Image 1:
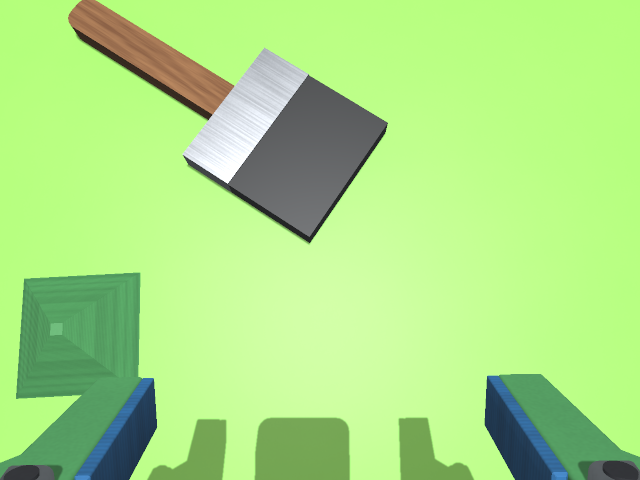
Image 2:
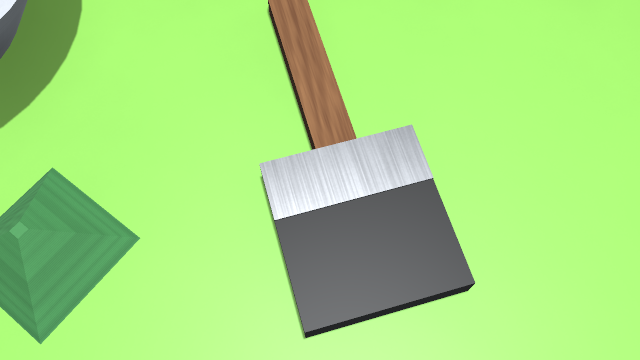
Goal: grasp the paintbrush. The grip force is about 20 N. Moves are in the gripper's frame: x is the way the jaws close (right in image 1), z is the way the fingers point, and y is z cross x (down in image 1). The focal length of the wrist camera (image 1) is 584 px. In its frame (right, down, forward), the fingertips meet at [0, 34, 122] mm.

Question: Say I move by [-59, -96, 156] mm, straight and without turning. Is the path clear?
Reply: Yes.

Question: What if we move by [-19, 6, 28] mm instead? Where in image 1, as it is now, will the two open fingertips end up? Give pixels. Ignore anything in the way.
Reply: [111, 374] and [378, 372]

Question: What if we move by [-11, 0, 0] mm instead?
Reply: [102, 402] and [431, 400]
